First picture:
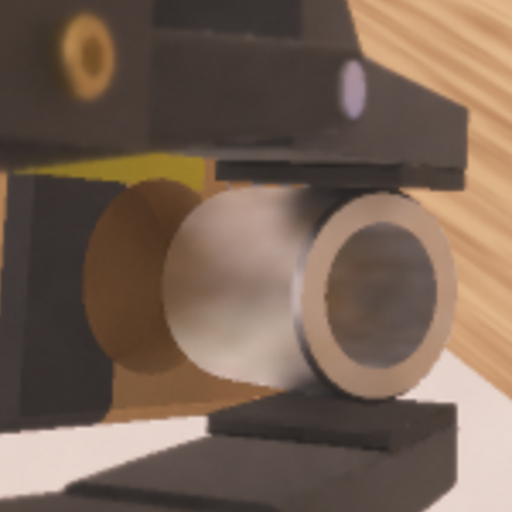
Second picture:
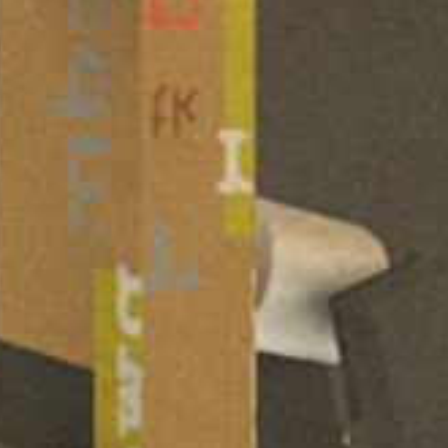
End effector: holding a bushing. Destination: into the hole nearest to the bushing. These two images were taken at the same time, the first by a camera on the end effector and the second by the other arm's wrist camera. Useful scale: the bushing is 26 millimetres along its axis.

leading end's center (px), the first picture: (245, 283)
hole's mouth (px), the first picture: (158, 276)
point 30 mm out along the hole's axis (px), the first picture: (346, 291)
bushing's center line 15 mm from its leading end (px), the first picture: (319, 290)
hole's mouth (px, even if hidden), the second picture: (167, 299)
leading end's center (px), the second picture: (221, 265)
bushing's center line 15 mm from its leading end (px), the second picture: (290, 281)
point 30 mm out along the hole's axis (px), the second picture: (312, 286)
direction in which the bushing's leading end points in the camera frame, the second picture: [-0.83, -0.23, -0.51]
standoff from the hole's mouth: 10.6 mm
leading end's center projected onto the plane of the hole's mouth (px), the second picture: (166, 269)
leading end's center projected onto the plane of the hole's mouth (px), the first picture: (184, 278)

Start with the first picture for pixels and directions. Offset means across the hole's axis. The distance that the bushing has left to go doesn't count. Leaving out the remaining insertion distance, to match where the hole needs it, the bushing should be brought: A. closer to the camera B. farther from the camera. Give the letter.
A

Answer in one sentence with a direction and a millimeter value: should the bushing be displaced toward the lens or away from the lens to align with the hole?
It should be displaced 4.5 mm toward the lens.

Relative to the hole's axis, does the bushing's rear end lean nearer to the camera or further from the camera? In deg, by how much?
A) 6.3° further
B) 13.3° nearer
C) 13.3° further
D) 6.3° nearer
B
